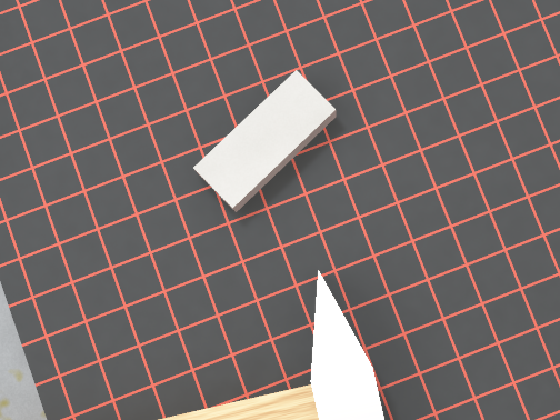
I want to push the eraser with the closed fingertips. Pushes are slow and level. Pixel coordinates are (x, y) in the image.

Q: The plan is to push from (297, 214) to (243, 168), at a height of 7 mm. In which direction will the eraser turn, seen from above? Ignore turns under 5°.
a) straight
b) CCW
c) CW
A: c
